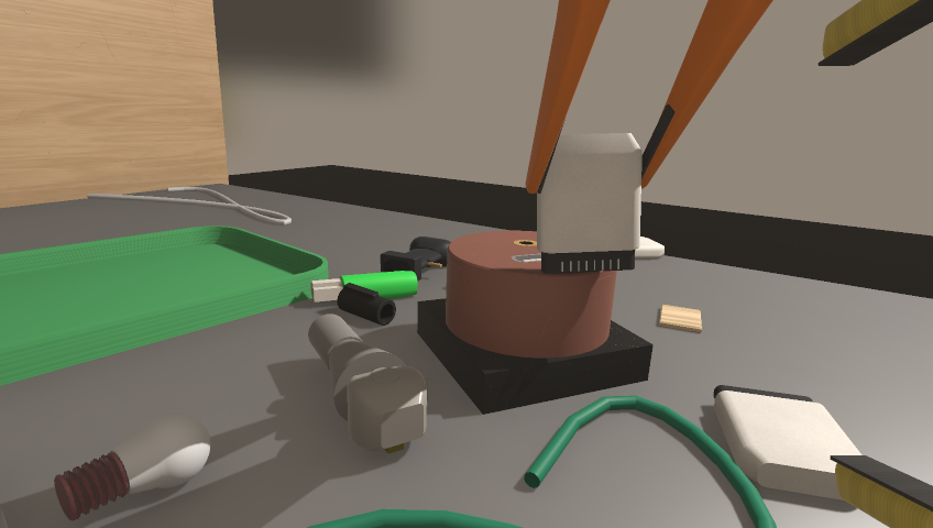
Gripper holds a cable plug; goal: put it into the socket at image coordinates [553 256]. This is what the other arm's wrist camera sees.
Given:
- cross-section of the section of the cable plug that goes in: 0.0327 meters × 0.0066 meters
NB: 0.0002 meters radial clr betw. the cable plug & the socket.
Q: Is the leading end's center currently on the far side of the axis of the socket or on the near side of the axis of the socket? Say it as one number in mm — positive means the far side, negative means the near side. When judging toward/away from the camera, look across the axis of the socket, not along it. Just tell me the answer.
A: -20
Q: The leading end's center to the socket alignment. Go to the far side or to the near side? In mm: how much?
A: far side, 20 mm
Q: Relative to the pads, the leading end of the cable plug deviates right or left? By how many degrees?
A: 0°
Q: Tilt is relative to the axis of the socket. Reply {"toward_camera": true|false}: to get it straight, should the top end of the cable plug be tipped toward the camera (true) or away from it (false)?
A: {"toward_camera": true}
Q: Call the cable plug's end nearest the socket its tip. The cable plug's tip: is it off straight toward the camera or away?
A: Toward, by 6°.
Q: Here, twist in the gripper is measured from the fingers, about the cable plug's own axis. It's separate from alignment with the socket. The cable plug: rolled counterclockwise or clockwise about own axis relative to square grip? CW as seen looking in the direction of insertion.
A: clockwise
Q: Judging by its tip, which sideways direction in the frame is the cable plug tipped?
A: Right
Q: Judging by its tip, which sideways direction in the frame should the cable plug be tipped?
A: Left
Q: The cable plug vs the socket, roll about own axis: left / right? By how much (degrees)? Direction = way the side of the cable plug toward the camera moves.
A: left, 20°
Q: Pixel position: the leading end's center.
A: (587, 270)
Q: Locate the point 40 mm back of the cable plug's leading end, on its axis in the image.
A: (588, 154)
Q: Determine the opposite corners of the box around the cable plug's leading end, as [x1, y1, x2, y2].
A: [541, 266, 634, 273]
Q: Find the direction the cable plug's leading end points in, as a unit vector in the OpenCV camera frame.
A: [0.03, 0.98, 0.17]
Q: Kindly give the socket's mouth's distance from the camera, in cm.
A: 21.1 cm
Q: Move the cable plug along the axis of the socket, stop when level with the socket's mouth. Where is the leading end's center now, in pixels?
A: (587, 273)
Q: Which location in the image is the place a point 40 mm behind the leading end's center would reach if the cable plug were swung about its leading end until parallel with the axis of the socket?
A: (600, 154)
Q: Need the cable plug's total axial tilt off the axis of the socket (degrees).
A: 8°
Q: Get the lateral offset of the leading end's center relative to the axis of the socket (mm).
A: 24 mm
